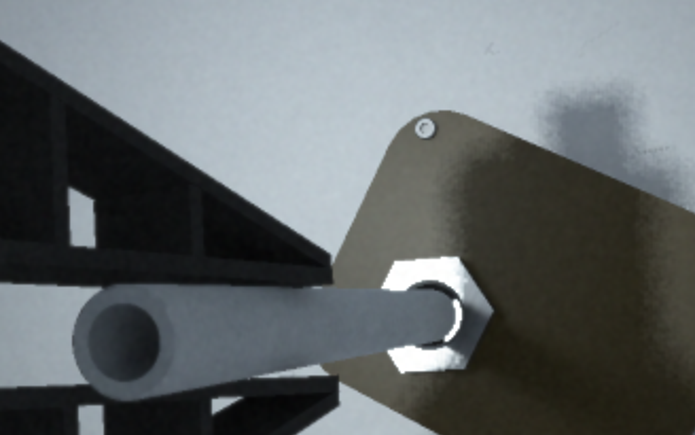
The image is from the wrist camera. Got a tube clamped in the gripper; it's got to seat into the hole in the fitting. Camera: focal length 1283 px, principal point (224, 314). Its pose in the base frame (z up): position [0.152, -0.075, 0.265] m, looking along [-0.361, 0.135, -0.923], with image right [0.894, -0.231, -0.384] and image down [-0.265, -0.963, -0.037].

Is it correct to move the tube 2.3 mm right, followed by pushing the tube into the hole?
No. That move goes the wrong way. Tilt the tube's back end 3.2 degrees left and 3.0 degrees up in the image, pivoting on its tip. Move the tube 2.3 mm left. Then push it straight in.

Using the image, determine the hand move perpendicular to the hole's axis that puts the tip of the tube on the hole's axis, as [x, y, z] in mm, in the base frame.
[-2.1, 1.1, 0.0]

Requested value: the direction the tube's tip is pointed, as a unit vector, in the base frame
[-0.04, 0.06, -1.00]

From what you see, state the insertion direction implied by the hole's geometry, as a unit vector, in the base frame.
[0.00, 0.00, -1.00]

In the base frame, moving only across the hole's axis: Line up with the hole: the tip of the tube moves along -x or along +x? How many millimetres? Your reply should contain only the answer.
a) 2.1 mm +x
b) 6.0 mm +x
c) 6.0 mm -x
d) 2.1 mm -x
d
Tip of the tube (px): (430, 315)
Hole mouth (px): (429, 314)
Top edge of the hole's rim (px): (428, 283)
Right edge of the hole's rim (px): (459, 314)
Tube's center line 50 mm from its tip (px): (368, 321)
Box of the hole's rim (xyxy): [398, 283, 459, 345]
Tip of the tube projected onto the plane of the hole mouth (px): (441, 317)
